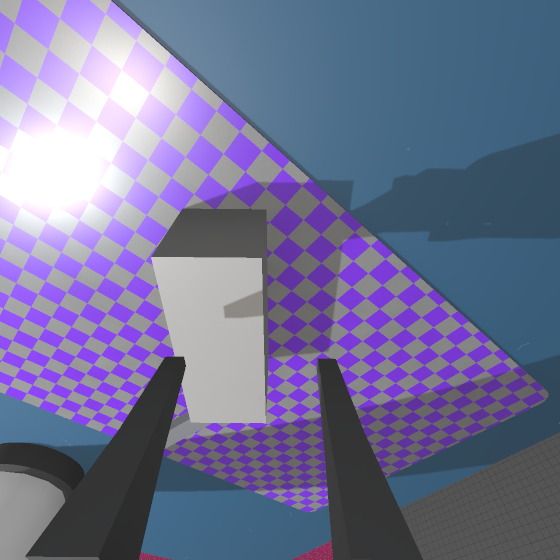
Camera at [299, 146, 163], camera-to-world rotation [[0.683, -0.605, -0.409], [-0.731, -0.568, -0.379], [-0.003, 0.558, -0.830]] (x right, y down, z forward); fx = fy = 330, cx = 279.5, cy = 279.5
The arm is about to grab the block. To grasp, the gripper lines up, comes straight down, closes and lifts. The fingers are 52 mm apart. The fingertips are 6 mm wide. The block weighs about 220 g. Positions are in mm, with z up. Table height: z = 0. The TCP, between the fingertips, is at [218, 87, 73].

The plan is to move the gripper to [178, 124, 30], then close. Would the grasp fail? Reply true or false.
true
